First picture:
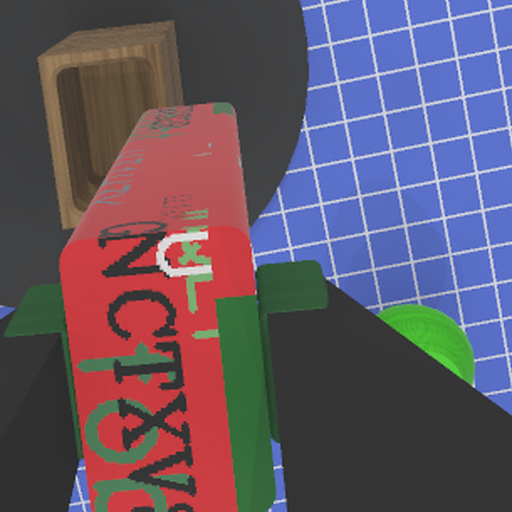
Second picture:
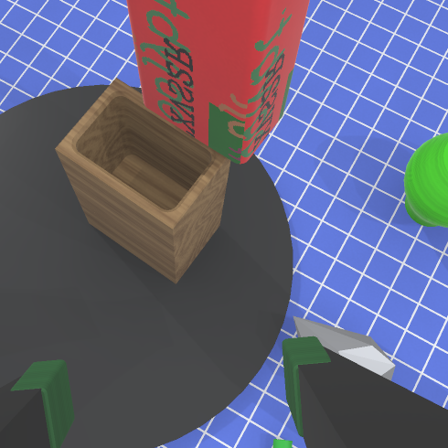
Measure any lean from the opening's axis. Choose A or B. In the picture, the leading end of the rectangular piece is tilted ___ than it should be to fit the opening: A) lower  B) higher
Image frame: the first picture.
A
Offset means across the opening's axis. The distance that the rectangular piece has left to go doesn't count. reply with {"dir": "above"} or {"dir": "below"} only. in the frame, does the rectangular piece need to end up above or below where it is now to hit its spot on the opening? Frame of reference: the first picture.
{"dir": "above"}
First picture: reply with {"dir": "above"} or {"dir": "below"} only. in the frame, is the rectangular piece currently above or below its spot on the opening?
{"dir": "below"}
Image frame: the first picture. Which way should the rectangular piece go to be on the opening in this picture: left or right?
left
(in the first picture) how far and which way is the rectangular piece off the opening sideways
19.3 mm right
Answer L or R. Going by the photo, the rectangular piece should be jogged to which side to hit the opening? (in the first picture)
L
